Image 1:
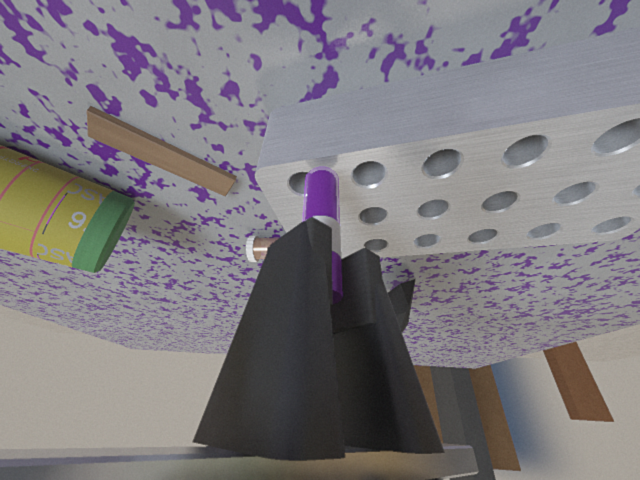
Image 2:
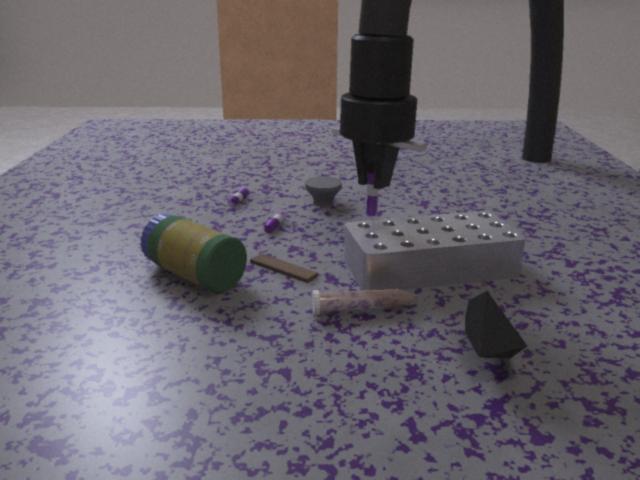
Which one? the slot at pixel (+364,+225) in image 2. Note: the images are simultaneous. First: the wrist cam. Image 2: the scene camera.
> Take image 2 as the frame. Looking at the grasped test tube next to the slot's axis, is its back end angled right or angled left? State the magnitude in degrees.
right, 0.8°

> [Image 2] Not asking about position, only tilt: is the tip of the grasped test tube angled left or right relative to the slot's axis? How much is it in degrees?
left, 0.8°

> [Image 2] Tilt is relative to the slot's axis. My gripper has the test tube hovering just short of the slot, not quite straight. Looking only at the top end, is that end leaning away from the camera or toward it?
Away from the camera.

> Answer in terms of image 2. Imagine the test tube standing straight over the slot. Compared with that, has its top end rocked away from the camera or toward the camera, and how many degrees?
Away from the camera, 1.8 degrees.

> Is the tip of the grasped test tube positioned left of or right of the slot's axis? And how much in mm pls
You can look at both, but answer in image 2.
right, 7 mm

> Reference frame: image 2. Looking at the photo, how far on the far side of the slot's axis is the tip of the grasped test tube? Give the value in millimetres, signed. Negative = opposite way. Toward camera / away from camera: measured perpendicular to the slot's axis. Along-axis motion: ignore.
11

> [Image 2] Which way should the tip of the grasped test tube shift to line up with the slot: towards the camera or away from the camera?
towards

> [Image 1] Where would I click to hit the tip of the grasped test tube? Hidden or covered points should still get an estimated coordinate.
(322, 178)

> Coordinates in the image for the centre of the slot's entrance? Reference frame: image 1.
(304, 184)

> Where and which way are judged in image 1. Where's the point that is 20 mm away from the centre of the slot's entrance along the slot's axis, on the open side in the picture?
(300, 224)

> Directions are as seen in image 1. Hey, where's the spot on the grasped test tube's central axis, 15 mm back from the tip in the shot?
(321, 209)

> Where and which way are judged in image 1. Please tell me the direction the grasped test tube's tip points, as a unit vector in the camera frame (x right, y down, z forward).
[0.04, -0.82, 0.57]

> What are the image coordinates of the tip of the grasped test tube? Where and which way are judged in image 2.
(371, 215)

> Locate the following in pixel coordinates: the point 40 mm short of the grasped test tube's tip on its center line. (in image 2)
(373, 177)

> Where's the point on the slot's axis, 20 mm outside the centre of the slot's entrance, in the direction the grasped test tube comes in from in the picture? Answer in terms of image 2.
(365, 206)

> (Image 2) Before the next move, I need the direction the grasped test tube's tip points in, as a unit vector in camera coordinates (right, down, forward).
[-0.02, 0.93, 0.37]

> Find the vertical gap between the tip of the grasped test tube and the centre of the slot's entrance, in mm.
7 mm

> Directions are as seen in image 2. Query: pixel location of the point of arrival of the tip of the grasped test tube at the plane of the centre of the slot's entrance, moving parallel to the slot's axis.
(371, 221)

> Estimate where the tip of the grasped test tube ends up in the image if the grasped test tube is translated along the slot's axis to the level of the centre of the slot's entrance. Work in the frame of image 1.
(322, 165)

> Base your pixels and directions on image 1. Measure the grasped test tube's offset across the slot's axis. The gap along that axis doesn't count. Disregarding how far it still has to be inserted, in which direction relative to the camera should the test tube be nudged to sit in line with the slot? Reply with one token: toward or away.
away
